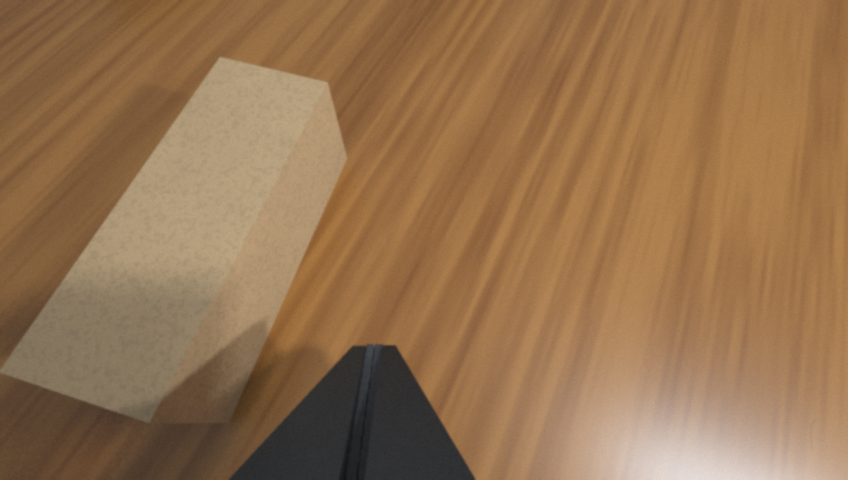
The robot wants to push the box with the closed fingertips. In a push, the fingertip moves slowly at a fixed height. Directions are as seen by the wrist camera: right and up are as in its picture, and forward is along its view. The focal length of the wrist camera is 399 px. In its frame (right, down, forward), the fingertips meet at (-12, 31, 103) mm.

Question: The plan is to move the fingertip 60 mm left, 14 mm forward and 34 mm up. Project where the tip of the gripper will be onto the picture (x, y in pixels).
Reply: (175, 232)

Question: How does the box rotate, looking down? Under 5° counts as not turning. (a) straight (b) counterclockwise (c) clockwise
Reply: c

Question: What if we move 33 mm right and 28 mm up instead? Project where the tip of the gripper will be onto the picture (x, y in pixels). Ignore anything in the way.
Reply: (504, 252)

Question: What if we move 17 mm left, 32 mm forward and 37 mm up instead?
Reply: (336, 223)
